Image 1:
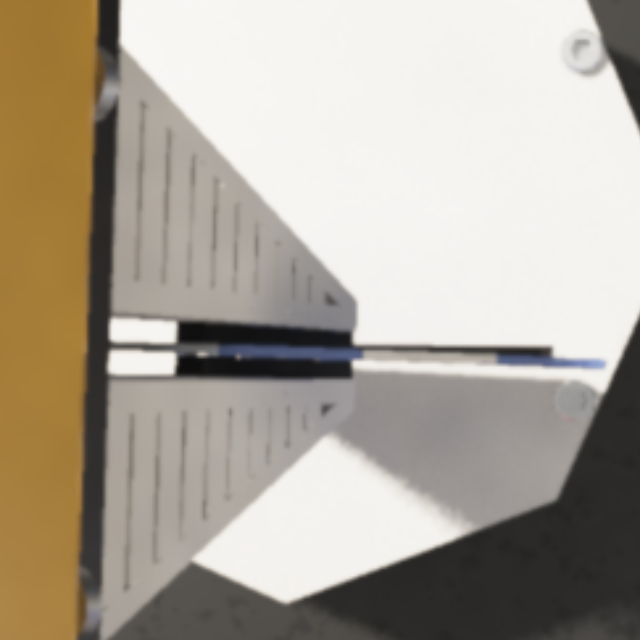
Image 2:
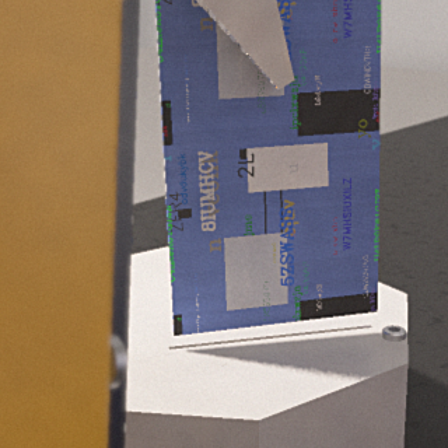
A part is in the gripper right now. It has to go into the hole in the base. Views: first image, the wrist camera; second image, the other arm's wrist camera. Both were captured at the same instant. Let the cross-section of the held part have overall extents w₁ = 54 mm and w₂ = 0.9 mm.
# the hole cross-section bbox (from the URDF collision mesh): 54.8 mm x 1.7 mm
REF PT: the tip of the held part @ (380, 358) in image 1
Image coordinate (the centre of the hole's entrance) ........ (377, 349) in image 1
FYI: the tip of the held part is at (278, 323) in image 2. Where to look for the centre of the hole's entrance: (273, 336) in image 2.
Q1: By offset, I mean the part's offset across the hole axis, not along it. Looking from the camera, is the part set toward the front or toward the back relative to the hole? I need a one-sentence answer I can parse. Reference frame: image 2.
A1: It is set toward the front.

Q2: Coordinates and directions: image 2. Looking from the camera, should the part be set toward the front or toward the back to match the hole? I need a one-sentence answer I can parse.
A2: It should be set toward the back.

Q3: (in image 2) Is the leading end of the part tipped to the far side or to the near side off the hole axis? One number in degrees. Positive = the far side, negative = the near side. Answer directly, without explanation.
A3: +0.2

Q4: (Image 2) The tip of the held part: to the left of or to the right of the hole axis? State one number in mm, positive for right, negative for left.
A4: +1.1

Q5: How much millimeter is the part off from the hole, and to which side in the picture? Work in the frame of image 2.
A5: 1.1 mm to the right

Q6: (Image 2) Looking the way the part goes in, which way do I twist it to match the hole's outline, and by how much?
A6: Counterclockwise, 1.5°
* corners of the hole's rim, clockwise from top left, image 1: (210, 341), (550, 345), (550, 356), (210, 352)
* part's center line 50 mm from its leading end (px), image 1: (337, 355)
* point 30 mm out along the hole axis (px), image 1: (361, 346)
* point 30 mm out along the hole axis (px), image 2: (274, 227)
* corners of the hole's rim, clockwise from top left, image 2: (171, 346), (368, 325), (371, 327), (172, 349)
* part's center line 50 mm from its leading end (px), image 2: (274, 133)
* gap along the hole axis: 4.3 mm
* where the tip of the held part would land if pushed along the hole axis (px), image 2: (277, 339)
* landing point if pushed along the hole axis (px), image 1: (382, 358)

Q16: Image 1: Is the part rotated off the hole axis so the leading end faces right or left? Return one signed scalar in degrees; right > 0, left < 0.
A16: +1.6
